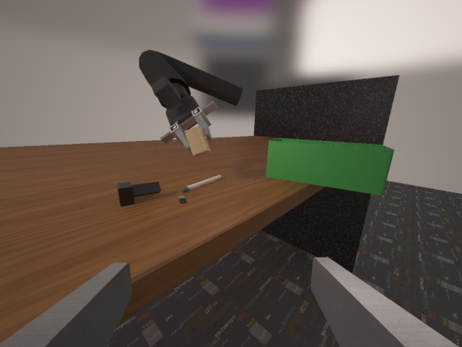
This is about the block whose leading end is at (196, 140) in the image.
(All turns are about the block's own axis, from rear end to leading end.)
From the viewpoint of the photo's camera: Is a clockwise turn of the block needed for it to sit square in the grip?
no
